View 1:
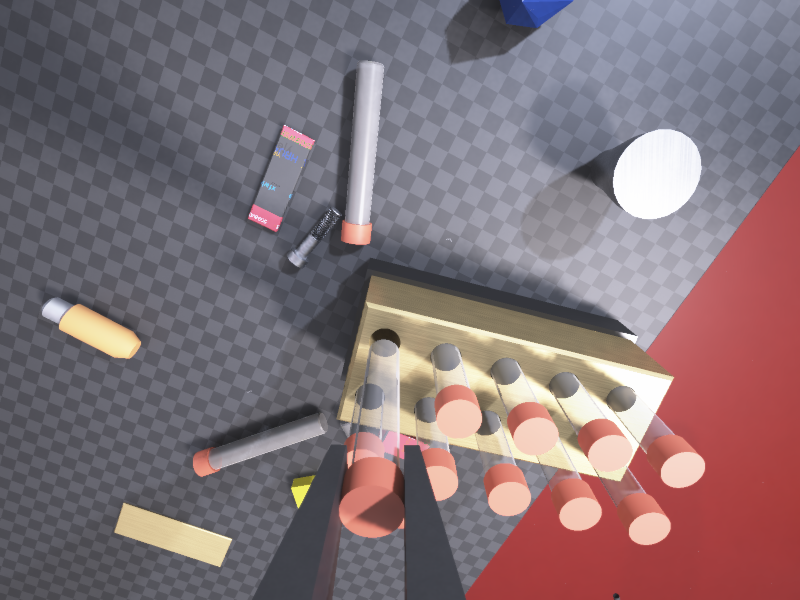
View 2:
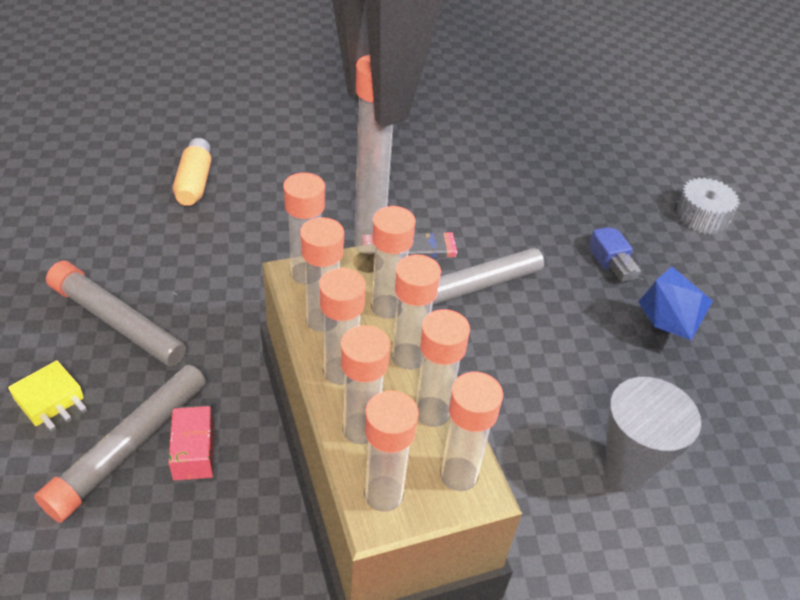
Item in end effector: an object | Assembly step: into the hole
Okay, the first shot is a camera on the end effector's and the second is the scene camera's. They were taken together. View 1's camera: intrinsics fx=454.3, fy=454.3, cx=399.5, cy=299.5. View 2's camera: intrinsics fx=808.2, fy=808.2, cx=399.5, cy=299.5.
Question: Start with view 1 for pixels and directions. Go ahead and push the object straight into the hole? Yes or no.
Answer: Yes. It's lined up and straight, so guide it straight in.
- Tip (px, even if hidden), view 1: [383, 352]
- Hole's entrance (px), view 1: [384, 342]
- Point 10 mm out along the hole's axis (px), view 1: [384, 352]
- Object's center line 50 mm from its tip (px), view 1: [379, 417]
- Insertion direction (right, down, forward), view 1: [0.00, -0.33, 0.95]
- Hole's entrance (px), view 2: [368, 261]
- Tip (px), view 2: [369, 244]
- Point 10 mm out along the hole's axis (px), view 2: [368, 246]
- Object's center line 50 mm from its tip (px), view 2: [373, 155]
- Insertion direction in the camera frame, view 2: [-0.07, 0.69, 0.72]
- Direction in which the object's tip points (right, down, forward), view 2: [-0.07, 0.69, 0.72]
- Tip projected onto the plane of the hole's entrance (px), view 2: [368, 261]
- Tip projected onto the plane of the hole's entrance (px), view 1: [384, 342]
